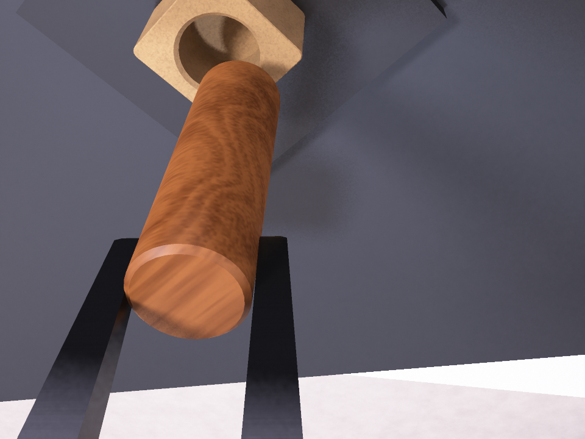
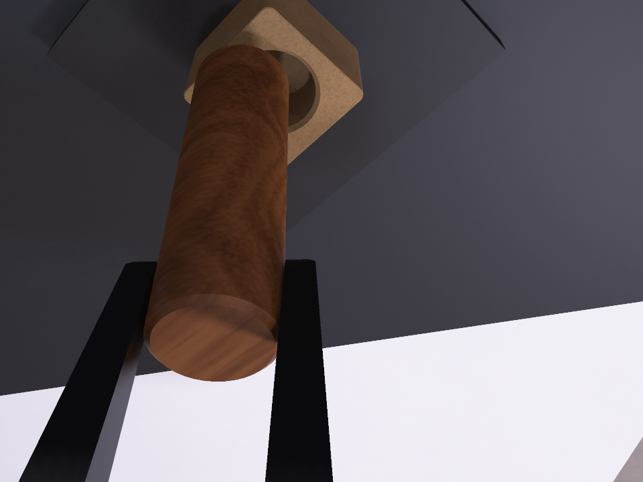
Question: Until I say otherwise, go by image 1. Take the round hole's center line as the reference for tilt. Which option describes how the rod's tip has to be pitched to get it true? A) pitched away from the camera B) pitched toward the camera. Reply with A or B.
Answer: B

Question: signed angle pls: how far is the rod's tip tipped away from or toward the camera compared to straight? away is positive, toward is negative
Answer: +4°

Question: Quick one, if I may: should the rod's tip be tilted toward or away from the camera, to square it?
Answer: Toward

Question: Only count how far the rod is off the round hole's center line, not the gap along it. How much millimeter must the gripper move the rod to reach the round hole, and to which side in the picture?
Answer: 10 mm to the left

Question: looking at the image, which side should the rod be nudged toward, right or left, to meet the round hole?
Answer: left

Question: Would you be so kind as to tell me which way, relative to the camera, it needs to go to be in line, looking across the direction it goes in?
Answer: Toward the camera
